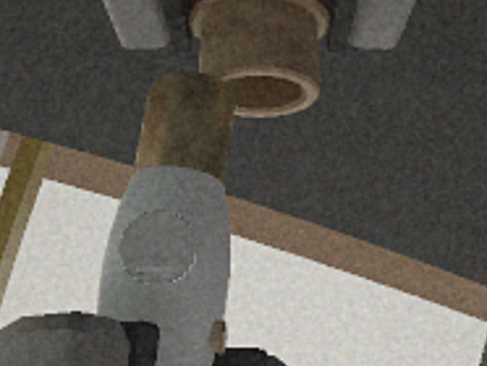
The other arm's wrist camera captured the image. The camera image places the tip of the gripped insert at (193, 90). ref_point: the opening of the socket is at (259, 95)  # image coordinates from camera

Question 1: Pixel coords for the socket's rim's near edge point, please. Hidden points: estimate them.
(261, 77)
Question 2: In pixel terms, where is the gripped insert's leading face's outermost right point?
(231, 93)
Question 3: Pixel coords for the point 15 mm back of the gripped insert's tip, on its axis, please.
(173, 215)
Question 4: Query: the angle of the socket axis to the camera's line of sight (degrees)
66
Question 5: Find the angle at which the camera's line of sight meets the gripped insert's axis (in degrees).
62
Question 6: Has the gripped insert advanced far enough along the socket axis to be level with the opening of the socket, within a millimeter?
Yes
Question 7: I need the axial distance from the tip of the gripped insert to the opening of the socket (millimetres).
1
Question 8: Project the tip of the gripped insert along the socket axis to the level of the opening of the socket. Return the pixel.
(193, 84)
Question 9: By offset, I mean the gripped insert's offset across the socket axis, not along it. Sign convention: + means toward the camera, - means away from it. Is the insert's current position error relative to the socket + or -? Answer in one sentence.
The error is +.
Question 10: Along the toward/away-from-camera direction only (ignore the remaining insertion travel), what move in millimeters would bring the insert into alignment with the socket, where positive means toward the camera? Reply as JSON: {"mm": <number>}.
{"mm": -3}
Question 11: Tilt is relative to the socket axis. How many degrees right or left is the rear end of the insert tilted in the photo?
6° left.
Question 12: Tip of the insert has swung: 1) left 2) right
2
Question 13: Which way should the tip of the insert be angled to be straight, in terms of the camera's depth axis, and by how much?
Toward the camera, 4°
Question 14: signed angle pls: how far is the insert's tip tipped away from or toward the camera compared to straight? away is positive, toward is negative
+4°
